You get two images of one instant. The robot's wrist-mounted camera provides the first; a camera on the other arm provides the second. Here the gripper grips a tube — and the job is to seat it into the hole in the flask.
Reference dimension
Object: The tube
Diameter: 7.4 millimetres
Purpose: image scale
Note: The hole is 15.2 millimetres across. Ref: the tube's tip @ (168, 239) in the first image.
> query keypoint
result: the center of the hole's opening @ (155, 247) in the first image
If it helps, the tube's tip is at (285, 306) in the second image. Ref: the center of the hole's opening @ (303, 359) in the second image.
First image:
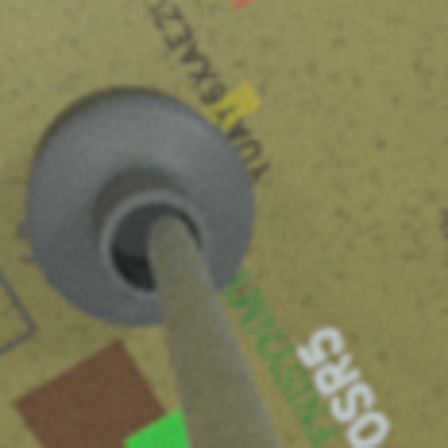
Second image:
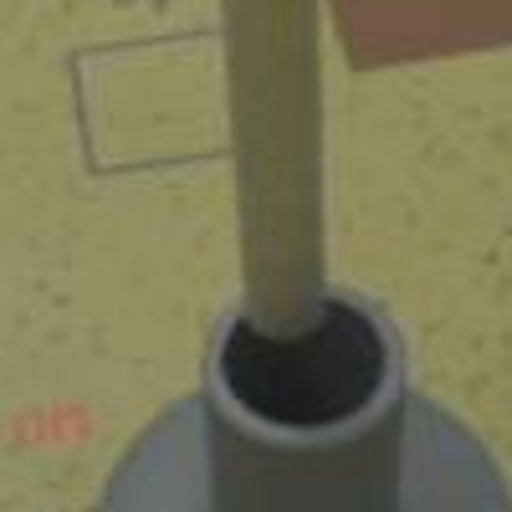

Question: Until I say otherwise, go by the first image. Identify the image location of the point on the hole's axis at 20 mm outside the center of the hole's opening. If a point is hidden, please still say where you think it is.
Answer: (166, 273)
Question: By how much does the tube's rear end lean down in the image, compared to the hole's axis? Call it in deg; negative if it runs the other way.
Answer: 0
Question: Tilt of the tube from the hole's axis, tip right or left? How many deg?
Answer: 2° right
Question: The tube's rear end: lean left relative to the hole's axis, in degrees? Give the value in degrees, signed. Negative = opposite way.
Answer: +2
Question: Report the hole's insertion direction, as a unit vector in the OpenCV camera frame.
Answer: [0.06, -0.12, 0.99]
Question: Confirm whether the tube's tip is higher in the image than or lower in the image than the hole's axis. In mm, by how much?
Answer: 2.4 mm higher
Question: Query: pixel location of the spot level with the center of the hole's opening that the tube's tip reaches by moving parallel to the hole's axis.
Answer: (166, 233)
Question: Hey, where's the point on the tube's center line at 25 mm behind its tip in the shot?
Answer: (179, 271)
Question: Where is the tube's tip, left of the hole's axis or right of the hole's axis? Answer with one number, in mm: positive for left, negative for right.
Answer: -1.7
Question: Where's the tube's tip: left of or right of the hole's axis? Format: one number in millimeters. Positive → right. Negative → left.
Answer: +1.7
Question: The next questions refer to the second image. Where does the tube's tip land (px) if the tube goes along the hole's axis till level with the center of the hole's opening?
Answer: (285, 337)
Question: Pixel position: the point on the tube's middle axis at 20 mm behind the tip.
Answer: (278, 173)
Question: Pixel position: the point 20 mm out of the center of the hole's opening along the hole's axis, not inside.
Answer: (302, 227)
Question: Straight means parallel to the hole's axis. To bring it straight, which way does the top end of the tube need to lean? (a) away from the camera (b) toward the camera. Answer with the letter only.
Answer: a
